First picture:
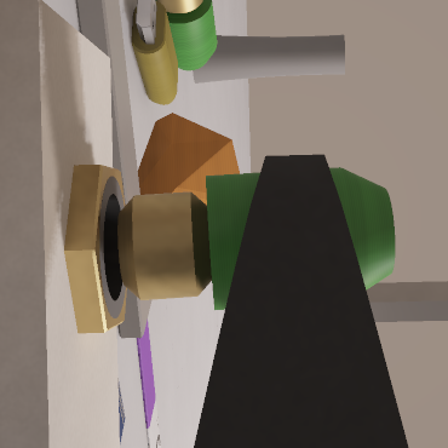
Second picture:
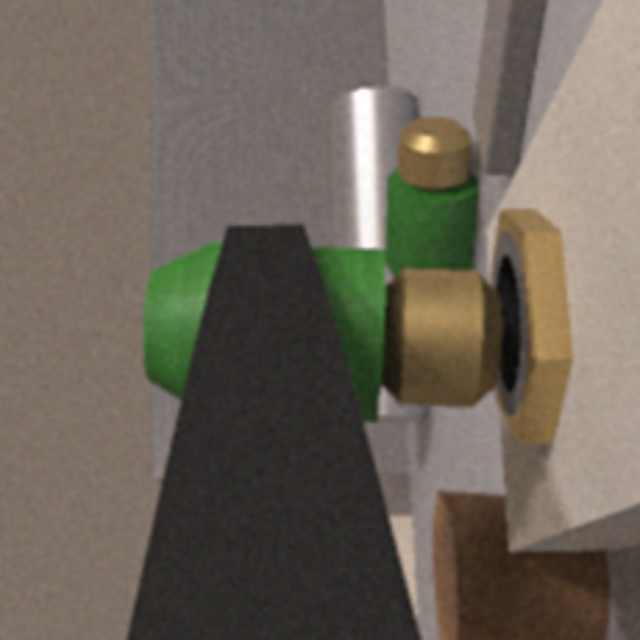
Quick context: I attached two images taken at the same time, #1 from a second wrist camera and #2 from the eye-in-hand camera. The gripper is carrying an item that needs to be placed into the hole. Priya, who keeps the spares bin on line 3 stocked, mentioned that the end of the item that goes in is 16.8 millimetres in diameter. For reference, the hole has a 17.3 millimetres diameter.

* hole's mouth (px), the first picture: (114, 247)
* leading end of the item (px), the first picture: (122, 248)
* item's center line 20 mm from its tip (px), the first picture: (247, 240)
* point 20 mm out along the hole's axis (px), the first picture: (237, 244)
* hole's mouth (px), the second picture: (507, 323)
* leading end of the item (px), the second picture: (495, 340)
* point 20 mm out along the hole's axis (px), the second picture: (345, 327)
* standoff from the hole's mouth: 2 mm
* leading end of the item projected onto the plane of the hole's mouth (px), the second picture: (509, 340)
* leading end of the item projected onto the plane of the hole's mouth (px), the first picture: (111, 249)

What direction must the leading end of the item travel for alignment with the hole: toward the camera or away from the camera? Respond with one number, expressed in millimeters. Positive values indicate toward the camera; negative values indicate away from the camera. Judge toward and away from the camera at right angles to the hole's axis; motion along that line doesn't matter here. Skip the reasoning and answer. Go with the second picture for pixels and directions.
-1

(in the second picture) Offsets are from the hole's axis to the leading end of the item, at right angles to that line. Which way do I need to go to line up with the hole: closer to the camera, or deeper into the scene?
Deeper into the scene.

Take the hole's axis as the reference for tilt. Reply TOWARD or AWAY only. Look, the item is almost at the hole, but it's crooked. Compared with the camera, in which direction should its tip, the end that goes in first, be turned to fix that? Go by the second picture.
AWAY

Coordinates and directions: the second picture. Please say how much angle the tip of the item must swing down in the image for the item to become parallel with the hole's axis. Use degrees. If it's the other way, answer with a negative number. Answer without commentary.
-4

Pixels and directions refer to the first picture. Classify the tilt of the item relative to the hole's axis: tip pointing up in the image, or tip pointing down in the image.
down

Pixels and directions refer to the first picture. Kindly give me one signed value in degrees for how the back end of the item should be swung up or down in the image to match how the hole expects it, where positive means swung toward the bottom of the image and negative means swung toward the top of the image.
+2°

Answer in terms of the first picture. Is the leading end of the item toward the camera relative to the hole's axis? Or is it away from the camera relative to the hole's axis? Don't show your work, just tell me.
toward
